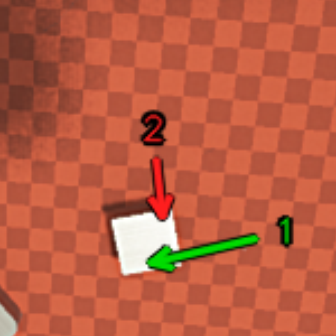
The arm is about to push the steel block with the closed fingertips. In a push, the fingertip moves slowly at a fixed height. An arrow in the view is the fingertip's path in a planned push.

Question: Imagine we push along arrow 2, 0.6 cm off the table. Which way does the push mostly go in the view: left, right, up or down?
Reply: down

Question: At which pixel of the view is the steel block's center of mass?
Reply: [146, 236]

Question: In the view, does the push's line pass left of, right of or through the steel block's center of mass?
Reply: Right of it

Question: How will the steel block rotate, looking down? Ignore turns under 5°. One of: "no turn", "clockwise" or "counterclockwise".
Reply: clockwise
